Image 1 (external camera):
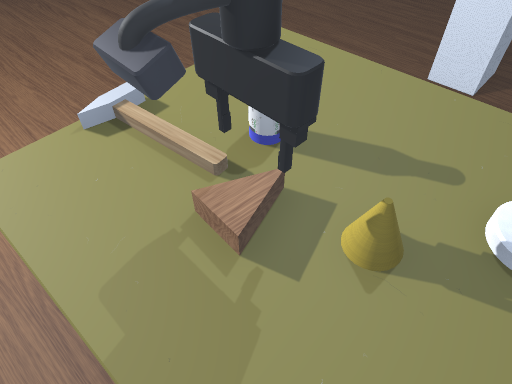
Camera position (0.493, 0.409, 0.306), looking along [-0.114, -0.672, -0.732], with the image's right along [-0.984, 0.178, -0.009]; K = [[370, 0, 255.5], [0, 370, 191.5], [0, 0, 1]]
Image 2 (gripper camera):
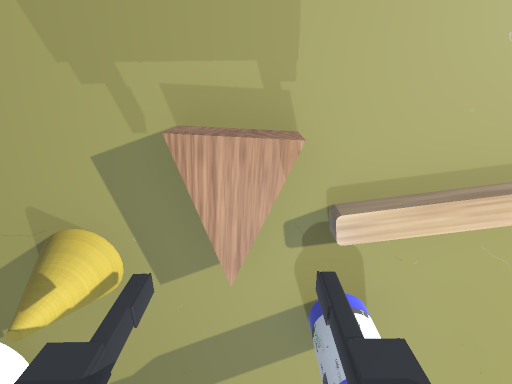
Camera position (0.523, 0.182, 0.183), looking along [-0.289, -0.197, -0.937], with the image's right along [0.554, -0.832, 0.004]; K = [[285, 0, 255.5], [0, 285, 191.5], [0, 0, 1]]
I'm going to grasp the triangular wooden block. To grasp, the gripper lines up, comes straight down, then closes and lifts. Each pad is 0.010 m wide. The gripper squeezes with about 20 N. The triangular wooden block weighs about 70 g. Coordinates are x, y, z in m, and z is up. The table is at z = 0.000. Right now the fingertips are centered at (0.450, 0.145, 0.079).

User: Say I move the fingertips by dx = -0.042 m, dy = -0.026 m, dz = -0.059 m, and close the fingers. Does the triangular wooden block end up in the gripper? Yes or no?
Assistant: No

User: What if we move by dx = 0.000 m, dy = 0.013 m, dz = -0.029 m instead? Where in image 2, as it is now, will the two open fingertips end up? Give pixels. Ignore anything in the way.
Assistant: (148, 235) and (284, 233)

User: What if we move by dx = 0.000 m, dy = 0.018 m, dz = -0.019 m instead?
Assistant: (132, 239) and (278, 238)

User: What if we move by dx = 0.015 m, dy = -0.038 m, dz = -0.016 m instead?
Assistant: (245, 276) and (388, 274)

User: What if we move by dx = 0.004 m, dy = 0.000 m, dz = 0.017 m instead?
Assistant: (142, 304) and (331, 301)

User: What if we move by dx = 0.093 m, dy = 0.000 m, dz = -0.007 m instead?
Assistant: (271, 97) and (466, 95)

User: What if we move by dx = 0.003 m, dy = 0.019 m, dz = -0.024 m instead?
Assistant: (137, 230) and (279, 228)

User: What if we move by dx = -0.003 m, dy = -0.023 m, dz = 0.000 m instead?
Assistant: (196, 309) and (352, 307)
